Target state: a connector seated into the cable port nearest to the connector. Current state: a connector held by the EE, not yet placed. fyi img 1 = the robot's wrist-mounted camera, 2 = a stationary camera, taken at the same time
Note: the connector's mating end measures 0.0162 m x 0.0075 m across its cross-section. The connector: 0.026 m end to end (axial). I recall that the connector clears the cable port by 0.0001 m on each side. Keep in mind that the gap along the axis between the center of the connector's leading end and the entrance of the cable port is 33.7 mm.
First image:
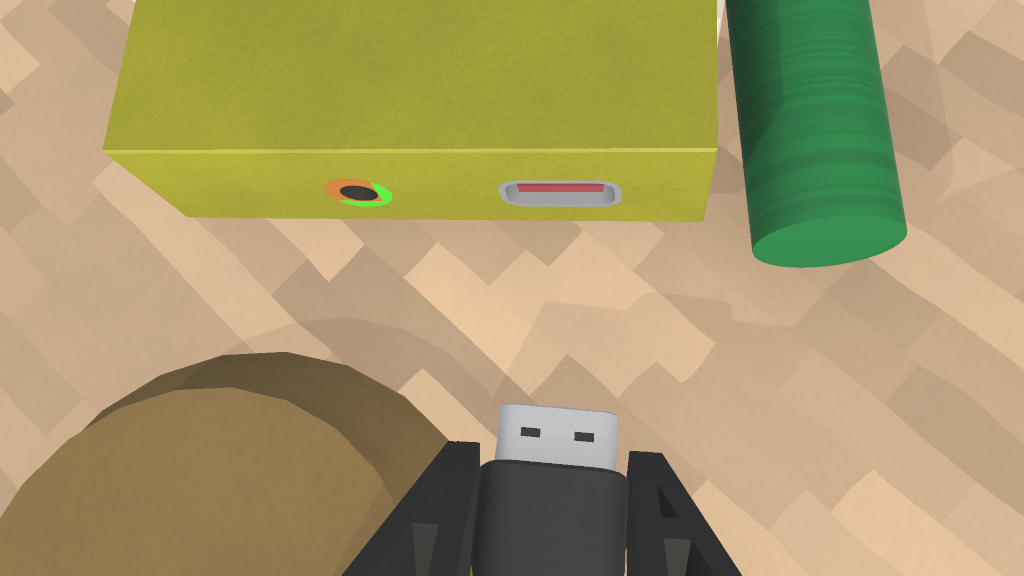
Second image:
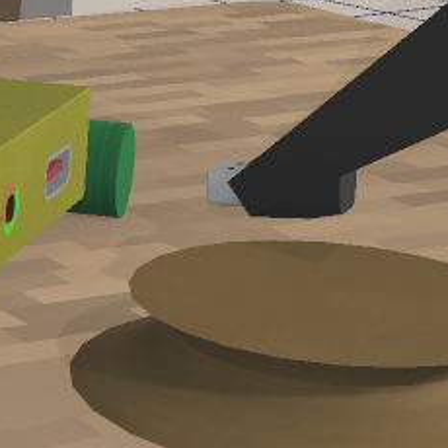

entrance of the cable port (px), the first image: (560, 193)
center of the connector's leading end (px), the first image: (559, 413)
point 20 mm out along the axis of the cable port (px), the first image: (553, 321)
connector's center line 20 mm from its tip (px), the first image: (547, 563)
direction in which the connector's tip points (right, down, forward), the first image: [0.10, -0.92, 0.39]
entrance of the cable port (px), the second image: (57, 172)
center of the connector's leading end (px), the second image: (216, 183)
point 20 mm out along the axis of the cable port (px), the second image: (149, 183)
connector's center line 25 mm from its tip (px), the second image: (341, 186)
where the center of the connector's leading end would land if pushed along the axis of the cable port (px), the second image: (60, 165)
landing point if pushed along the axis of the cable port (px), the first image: (569, 190)
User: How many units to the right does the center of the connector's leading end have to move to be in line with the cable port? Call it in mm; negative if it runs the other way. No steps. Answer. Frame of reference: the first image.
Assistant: -1.4
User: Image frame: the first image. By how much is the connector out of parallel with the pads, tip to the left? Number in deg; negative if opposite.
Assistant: -2
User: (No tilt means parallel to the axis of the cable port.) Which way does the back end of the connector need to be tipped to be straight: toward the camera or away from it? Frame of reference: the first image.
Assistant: The back end needs to be tipped away from the camera.
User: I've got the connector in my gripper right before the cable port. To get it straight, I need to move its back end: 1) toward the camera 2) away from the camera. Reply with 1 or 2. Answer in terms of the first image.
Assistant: 2
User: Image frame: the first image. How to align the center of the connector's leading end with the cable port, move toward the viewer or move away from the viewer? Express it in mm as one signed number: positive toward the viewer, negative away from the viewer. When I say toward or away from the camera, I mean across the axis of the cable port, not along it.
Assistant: -1.4
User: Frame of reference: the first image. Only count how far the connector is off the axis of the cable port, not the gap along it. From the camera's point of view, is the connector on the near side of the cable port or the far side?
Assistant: The near side.
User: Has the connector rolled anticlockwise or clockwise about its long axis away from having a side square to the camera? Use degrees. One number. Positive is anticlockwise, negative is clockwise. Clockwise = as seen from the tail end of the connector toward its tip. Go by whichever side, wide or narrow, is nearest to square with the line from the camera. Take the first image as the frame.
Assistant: 0
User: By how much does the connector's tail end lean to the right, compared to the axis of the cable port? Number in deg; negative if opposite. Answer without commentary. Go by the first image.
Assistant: -2
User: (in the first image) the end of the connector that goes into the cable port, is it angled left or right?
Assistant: right
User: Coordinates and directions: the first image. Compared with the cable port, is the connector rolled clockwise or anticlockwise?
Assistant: clockwise
